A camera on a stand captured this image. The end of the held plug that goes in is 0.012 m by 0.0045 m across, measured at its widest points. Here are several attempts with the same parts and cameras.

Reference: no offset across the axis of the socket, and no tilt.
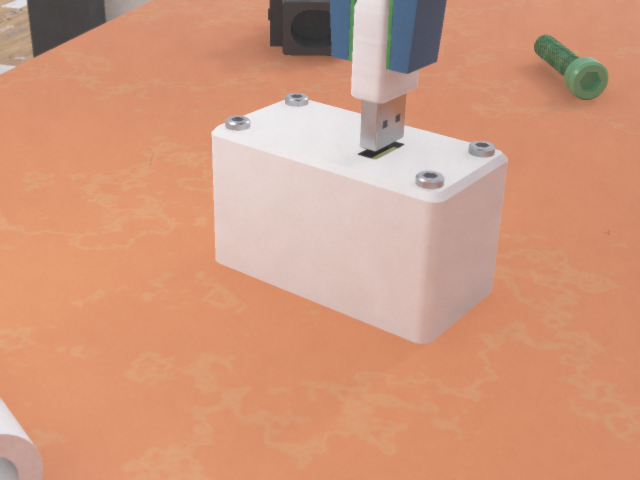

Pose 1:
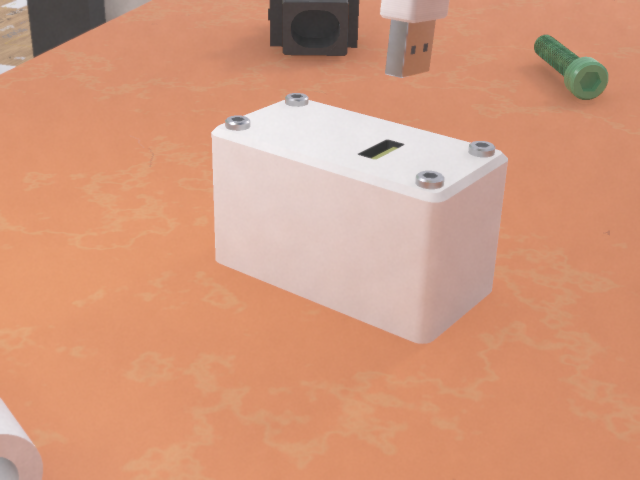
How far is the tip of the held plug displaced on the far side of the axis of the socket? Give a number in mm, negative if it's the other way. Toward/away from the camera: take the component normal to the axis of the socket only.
-3

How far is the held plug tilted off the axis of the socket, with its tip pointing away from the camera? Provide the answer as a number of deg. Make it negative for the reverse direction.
-5.3

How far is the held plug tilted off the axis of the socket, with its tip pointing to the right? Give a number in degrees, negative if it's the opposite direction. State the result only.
-3.1

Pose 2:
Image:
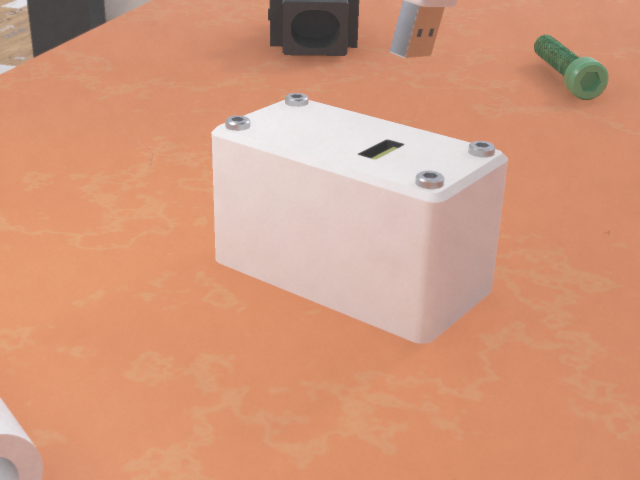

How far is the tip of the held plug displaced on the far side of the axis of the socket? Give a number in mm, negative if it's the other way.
7

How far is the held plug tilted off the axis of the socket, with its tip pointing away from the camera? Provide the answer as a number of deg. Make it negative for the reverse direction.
-4.9

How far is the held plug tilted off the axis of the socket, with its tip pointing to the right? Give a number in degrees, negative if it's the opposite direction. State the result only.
-11.6

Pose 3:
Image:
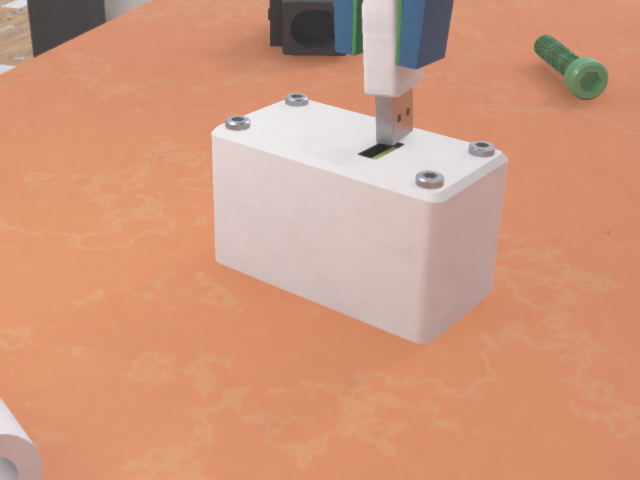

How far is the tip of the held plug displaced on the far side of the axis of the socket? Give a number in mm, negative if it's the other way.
6

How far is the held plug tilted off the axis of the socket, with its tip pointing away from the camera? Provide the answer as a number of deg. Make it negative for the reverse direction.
-2.4

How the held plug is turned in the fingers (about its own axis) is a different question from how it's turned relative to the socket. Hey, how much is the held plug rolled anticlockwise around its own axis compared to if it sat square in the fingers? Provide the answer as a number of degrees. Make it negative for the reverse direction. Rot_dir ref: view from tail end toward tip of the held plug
9.5

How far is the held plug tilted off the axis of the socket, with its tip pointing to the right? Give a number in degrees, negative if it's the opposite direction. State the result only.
4.4

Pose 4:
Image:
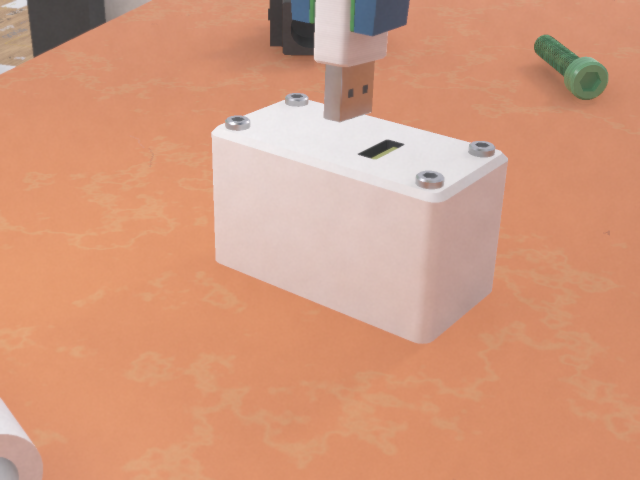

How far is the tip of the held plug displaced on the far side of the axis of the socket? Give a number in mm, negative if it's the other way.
-12

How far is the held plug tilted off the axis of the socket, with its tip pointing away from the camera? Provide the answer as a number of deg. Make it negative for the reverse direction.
-5.0

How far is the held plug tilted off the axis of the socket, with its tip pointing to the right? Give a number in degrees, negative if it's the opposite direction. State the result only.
-0.4

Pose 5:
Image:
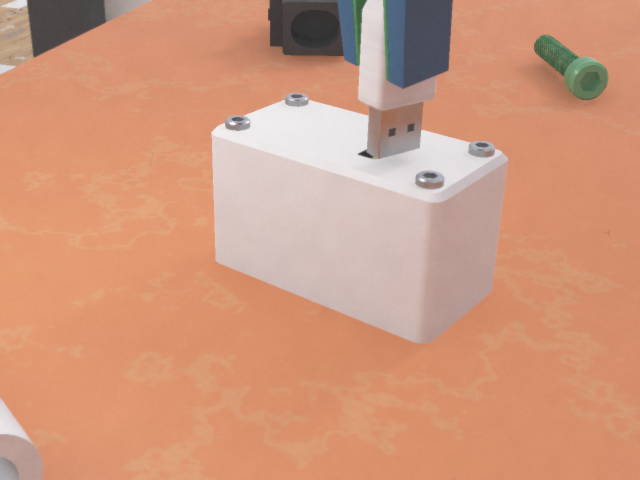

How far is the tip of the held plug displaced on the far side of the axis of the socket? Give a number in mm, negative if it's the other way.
-6

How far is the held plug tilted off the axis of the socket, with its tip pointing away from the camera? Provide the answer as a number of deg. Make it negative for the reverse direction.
1.0

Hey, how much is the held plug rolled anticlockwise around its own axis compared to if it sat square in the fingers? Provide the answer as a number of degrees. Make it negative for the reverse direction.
-0.2

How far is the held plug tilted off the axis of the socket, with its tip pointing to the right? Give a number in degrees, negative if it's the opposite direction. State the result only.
-0.3

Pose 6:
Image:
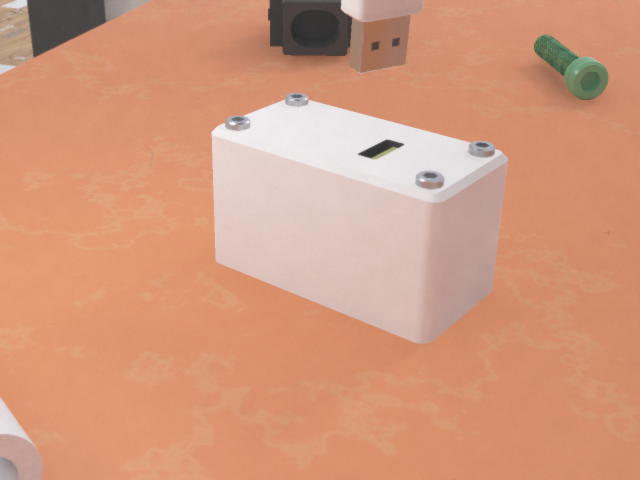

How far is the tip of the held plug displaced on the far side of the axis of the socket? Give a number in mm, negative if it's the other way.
-6

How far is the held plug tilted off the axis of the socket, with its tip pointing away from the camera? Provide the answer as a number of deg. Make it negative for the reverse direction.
5.9

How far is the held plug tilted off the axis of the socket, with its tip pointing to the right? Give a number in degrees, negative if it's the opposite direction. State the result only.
-2.0

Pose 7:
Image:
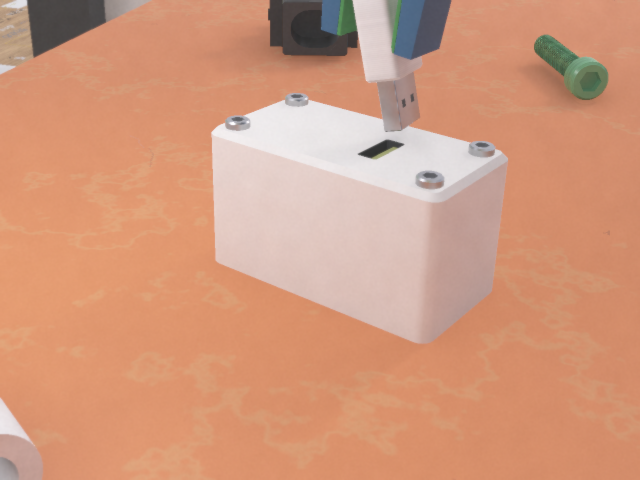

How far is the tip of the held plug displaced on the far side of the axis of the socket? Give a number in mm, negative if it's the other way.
7

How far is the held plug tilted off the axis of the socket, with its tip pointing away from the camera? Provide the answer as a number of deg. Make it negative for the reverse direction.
-7.7

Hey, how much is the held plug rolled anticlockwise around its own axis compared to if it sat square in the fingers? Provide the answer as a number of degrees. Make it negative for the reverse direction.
10.4

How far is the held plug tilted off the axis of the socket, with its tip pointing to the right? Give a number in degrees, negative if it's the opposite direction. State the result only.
12.3
